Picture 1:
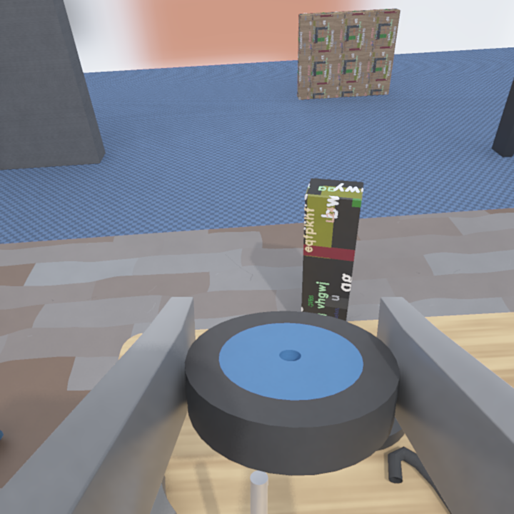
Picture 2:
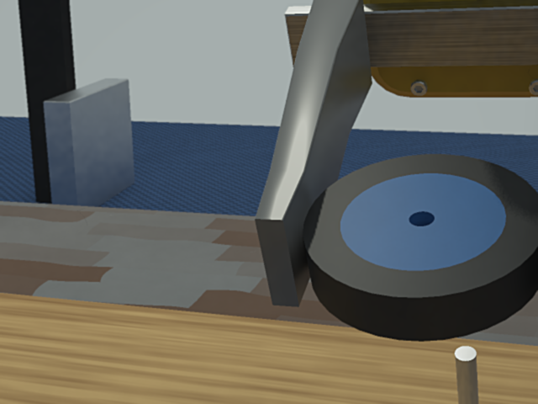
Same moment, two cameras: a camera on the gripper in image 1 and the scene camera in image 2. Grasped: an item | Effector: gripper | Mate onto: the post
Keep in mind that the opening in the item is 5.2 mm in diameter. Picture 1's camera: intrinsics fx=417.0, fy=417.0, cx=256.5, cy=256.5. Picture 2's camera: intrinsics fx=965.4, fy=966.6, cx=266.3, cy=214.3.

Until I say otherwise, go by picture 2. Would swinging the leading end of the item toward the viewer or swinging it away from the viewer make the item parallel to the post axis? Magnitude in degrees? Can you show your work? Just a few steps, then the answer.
If it were straight, the item would be seen about 51° from end-on
It's seen about 51° from end-on
Its rear end leans 51 - 51 = 0°
Final answer: 0 deg

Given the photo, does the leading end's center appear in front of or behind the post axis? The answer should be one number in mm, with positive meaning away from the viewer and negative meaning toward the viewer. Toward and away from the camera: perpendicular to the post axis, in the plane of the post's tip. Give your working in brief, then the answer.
Picture 2: leading end at (425, 263), post at (465, 353)
Picture 1: leading end at (289, 397), post at (259, 477)
Let g be the gap along the axis, d the offset away from picture 2's camera, and s the offset to the right in picture 2
s ≈ -7.1 mm
In picture 2 it looks 19.0 mm out along the axis: 0.72 g + 0.69 d + 0.02 s = 19.0
In picture 1 it looks 17.3 mm out along the axis: 0.7 g - 0.7 d - 0.14 s = 17.3
Solving: g = 25.0 mm, d = 1.7 mm
Final answer: +1.7
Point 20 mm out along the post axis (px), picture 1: (259, 414)
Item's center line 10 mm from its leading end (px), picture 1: (289, 362)
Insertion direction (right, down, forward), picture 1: [0.00, 0.95, 0.30]
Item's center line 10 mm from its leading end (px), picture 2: (422, 225)
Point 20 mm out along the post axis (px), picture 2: (461, 284)
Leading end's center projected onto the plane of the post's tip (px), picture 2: (433, 349)
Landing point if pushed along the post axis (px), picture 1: (286, 478)
